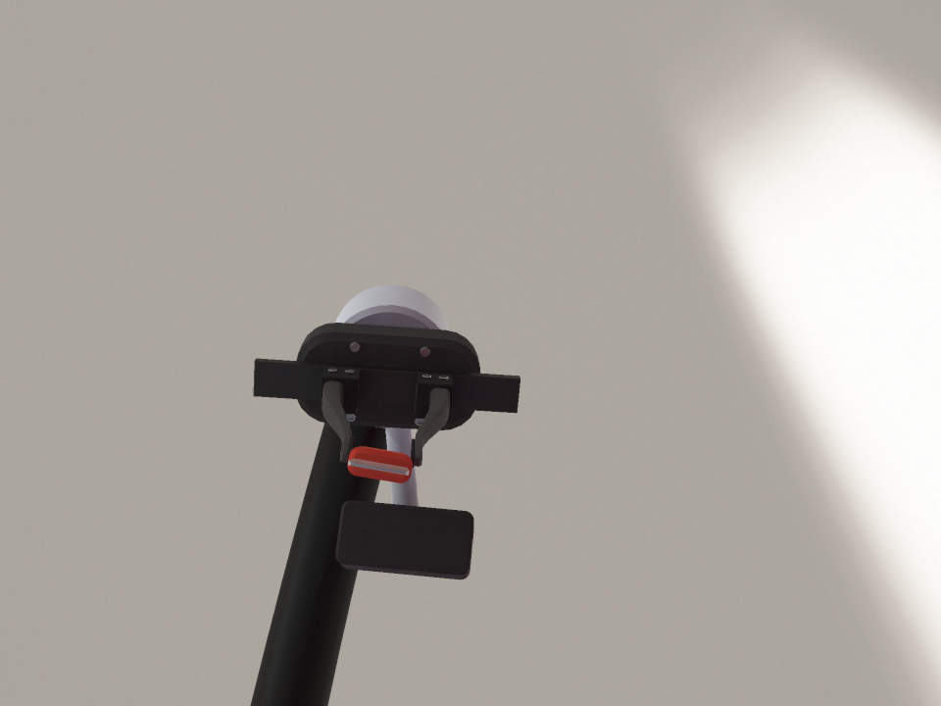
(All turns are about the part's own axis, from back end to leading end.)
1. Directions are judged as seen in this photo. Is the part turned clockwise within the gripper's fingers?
Yes
